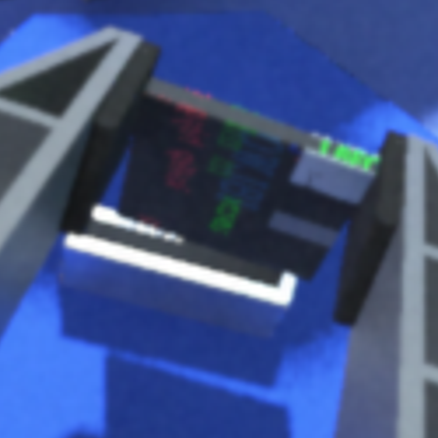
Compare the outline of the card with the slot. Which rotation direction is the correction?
Counterclockwise
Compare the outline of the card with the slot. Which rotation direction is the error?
Clockwise
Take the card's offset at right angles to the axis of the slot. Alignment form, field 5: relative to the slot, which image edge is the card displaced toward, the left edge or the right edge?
Right edge
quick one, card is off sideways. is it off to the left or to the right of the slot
to the right
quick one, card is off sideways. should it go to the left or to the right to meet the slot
to the left
